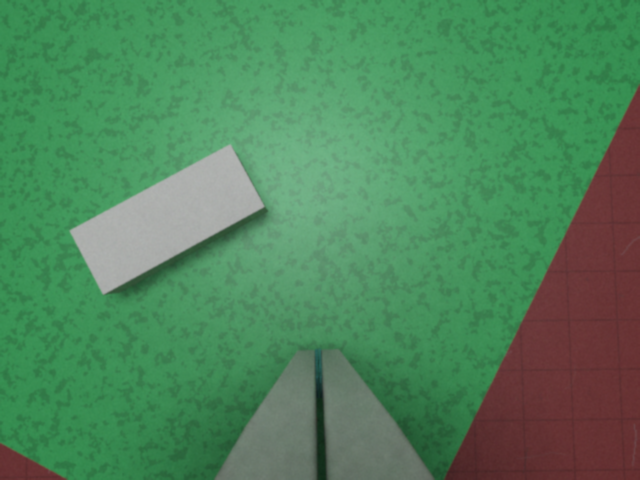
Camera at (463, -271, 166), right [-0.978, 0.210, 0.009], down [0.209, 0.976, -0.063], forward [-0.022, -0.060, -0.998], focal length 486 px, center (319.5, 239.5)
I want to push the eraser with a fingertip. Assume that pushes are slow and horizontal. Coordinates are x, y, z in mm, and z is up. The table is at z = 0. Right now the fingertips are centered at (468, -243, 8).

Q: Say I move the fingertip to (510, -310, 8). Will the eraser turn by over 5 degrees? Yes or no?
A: Yes

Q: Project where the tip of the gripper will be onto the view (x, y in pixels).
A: (151, 183)

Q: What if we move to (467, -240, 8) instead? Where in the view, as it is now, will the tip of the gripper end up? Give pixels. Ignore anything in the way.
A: (323, 368)

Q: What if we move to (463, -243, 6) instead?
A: (334, 353)
